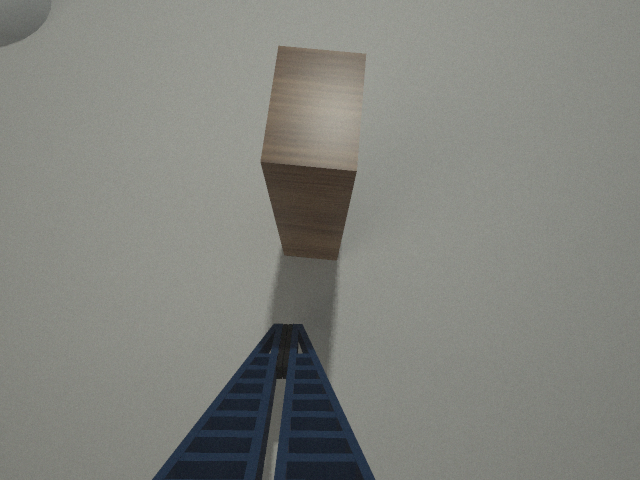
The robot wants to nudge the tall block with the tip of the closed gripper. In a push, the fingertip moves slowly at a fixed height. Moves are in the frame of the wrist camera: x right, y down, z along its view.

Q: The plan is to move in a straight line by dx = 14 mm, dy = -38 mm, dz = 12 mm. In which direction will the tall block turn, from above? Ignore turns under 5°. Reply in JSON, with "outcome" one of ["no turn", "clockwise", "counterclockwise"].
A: {"outcome": "counterclockwise"}

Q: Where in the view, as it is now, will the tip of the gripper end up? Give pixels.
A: (323, 233)
